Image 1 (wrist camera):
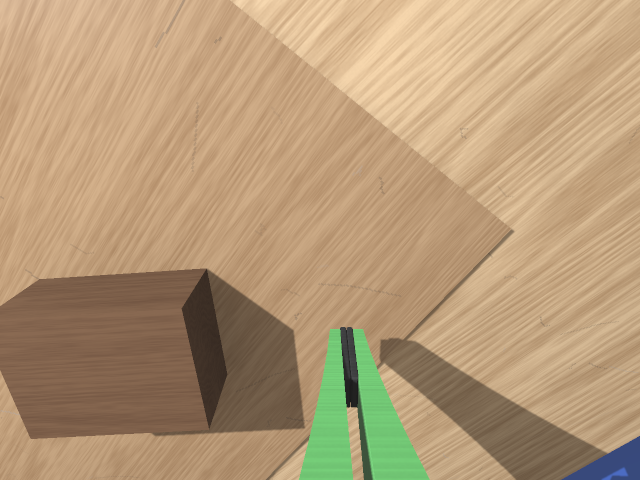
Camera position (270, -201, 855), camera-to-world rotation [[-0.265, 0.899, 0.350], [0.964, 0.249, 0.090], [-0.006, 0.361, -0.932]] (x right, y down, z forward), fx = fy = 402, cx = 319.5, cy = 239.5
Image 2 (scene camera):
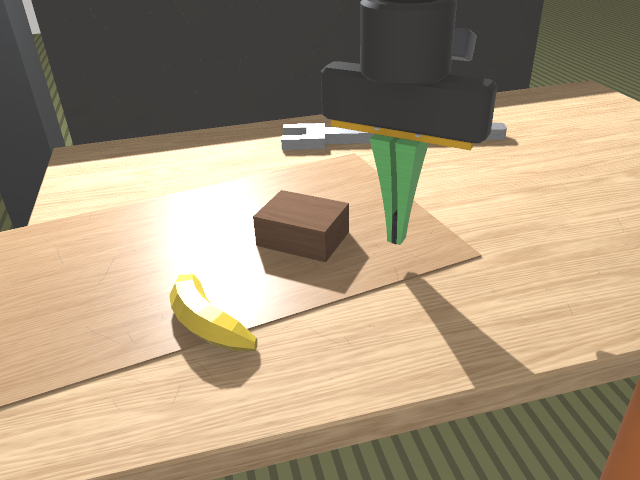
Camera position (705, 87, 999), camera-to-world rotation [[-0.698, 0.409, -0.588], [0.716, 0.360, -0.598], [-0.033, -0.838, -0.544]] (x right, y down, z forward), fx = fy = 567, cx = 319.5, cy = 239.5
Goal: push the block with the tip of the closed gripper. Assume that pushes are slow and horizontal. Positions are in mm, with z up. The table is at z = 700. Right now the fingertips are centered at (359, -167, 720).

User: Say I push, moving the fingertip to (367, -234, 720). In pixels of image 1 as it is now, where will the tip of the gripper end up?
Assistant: (175, 317)

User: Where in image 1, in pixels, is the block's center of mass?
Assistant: (120, 351)

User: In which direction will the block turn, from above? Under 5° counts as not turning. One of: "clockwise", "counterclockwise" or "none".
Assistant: counterclockwise
